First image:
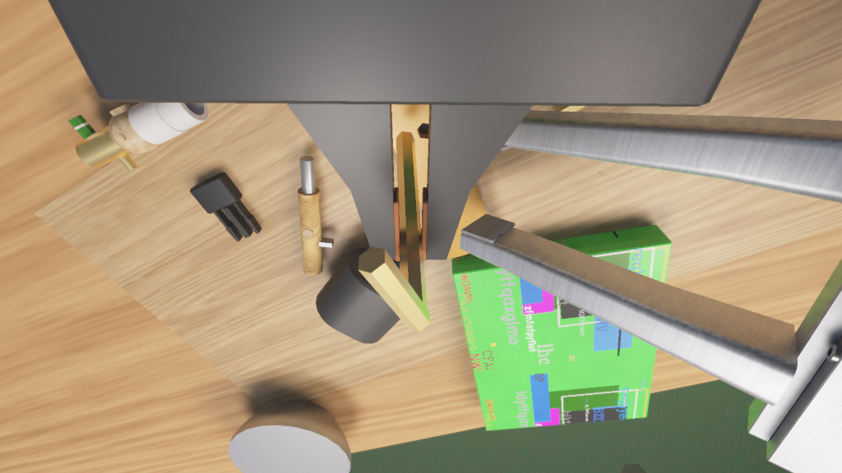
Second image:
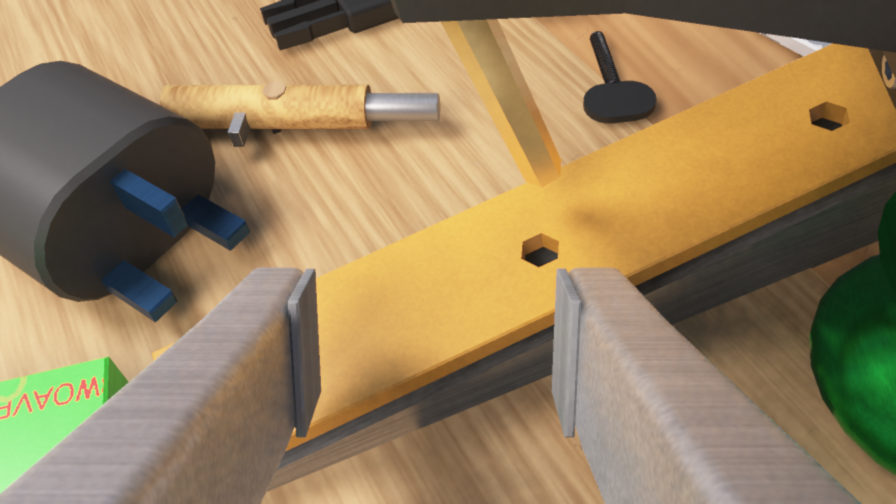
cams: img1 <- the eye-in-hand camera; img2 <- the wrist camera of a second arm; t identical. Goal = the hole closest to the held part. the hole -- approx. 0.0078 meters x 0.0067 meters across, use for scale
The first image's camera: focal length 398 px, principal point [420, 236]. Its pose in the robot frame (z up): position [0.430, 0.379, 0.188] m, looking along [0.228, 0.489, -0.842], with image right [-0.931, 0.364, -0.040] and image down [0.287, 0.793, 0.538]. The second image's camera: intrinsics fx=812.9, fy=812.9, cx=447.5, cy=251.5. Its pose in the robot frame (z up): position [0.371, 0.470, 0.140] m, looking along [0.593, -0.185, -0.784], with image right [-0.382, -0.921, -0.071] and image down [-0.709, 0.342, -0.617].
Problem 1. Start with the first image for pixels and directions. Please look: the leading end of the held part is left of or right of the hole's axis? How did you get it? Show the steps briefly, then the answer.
Leading end at [405, 137], hole at [425, 131]
Gap along the axis ≈ 11.9 mm
Pushed straight in, it lands at [406, 125]
Its miss has a component of 19.8 px left
Scale that way ≈ 2.38 px/mm
Offset = 19.8 / 2.38 = 8.3 mm
Answer: Left

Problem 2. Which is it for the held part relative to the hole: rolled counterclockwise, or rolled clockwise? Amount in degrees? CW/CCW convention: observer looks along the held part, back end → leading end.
Clockwise, 2°

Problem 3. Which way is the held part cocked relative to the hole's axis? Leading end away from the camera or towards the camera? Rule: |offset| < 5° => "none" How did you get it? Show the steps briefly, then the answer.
Leading end at [405, 137]
50 mm back along its center line: [410, 235]
If it were straight, that would be at [401, 211]
The difference has a component of 25.5 px away from the camera
At about 2.6 px/mm, that's 25.5 / 2.6 = 9.8 mm
Its back end leans asin(9.8 / 50) = 11° that way, so its leading end points towards the camera
Answer: Towards

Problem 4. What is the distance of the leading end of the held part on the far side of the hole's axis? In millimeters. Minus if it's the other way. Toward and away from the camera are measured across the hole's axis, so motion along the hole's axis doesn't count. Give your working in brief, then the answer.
The first image: leading end at [405, 137], hole at [425, 131]
The second image: leading end at [544, 172], hole at [540, 250]
Let g be the gap along the axis, d the offset away from the first image's camera, and s the offset to the right in the first image
s ≈ -8.3 mm
In the first image it looks 2.3 mm out along the axis: 0.41 g + 0.91 d + 0.05 s = 2.3
In the second image it looks 13.5 mm out along the axis: 0.58 g + 0.05 d - 0.81 s = 13.5
Solving: g = 11.9 mm, d = -2.4 mm
Answer: -2.4

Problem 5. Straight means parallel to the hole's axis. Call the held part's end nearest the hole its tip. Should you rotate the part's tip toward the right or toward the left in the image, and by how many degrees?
Toward the right, 3°

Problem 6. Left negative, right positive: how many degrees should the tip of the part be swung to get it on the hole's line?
3°
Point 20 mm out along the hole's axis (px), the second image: [528, 180]
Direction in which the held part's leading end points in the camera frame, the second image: [0.37, 0.49, 0.79]
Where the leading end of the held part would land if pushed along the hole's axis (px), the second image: [549, 212]

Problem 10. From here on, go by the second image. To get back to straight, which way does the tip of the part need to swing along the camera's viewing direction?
Toward the camera

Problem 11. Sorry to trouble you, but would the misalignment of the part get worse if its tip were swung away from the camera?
Yes

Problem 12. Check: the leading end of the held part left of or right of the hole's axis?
Right

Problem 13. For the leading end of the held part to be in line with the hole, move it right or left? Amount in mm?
Left, 2.8 mm
